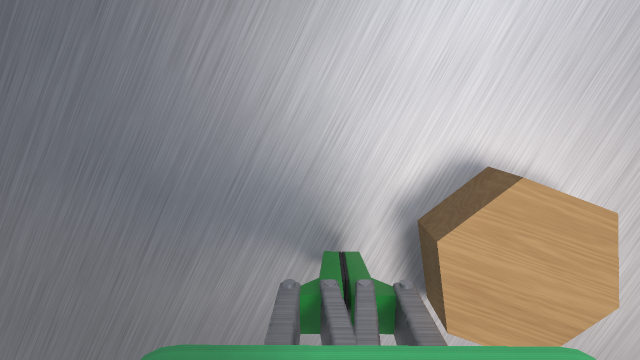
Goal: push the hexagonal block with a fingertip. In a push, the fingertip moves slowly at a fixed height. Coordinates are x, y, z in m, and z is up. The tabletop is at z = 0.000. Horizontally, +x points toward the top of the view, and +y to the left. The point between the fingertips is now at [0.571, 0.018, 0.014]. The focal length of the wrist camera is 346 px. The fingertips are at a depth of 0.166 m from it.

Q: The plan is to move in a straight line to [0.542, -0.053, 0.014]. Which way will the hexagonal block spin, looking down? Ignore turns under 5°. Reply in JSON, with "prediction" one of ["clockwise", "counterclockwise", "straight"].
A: {"prediction": "counterclockwise"}
